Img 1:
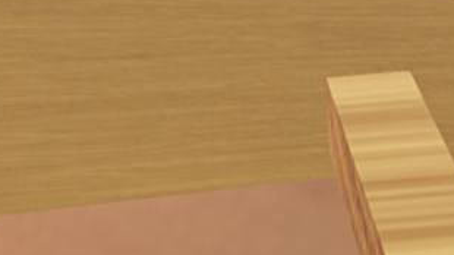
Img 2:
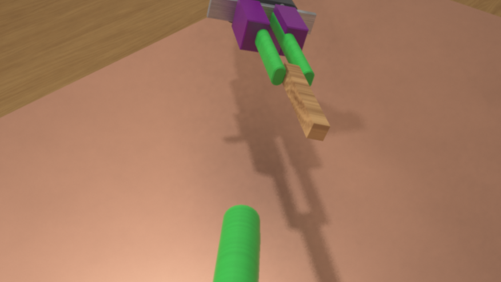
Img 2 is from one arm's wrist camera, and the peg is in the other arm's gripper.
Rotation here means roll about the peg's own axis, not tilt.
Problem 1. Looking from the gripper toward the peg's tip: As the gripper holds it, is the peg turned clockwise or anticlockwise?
anticlockwise

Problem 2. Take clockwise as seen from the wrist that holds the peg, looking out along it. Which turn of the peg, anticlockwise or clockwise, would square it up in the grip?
clockwise

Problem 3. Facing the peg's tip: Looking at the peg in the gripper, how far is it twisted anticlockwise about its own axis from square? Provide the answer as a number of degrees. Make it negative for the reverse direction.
-5

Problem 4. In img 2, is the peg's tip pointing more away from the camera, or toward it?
toward
